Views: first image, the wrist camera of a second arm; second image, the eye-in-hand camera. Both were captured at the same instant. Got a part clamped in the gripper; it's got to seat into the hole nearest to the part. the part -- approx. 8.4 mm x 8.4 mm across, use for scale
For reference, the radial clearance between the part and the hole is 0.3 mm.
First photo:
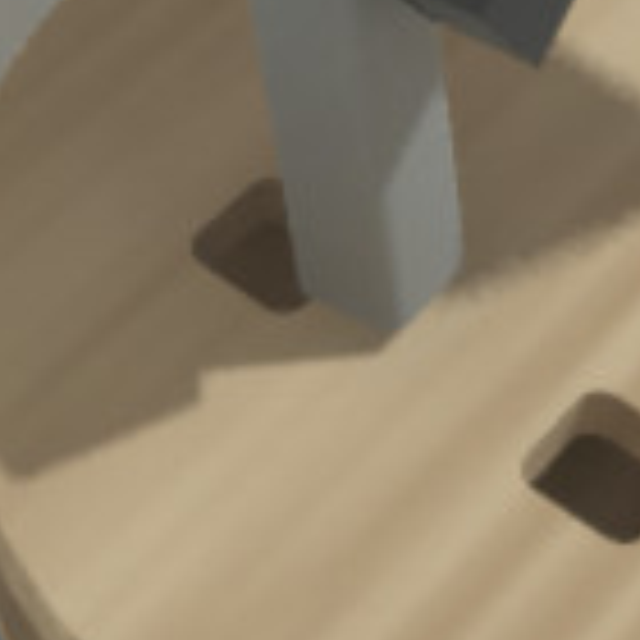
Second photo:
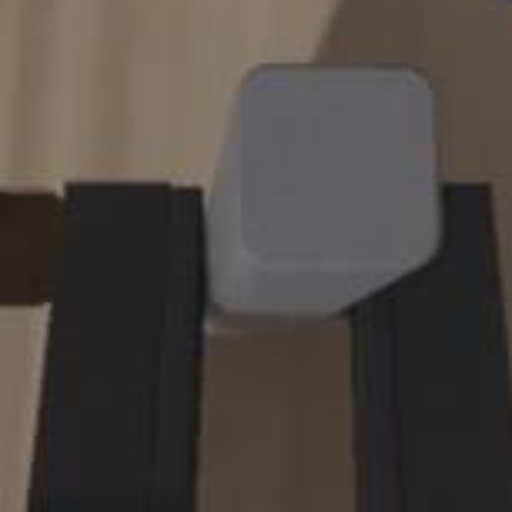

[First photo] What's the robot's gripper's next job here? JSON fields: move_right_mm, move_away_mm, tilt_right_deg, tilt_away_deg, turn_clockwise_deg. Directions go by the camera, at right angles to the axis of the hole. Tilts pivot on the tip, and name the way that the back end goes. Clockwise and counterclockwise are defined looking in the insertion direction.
{"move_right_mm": -6.8, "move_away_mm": 2.8, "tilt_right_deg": 9, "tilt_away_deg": -6, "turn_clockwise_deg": 2}
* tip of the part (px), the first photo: (382, 274)
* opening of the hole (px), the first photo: (277, 243)
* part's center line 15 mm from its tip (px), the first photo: (357, 100)
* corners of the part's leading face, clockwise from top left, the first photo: (368, 210), (473, 257), (397, 341), (291, 291)
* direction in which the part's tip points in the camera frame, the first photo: [0.08, 0.70, 0.71]
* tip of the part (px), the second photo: (254, 277)
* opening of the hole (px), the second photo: (352, 256)
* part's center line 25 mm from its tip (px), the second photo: (275, 249)
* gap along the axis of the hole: 1 mm
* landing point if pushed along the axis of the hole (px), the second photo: (256, 278)
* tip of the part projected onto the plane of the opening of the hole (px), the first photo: (381, 283)
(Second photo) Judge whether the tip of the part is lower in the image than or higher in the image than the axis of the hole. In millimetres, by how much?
2 mm lower
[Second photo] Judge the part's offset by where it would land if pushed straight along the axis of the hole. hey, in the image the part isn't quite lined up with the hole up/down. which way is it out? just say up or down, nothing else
down
